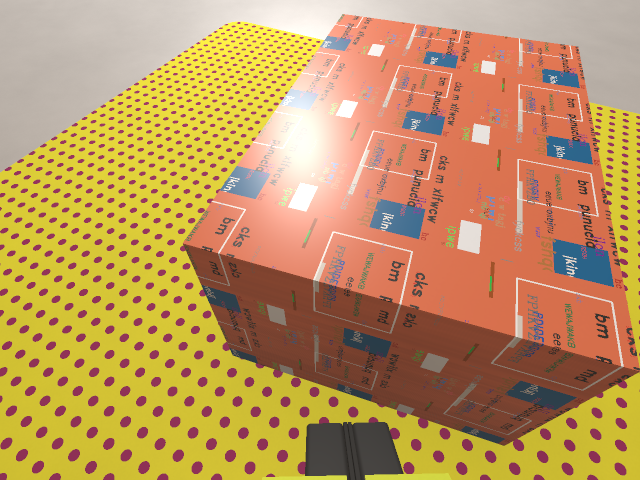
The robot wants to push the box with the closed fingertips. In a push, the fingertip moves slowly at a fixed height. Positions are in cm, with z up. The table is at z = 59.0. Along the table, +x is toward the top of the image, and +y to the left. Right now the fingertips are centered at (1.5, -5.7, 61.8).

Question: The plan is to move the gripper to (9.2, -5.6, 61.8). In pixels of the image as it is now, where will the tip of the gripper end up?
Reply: (337, 249)

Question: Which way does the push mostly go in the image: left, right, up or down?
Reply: up

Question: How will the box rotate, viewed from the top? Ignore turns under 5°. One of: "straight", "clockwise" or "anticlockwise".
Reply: clockwise

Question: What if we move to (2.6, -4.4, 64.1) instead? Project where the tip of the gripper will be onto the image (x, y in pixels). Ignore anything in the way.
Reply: (307, 378)
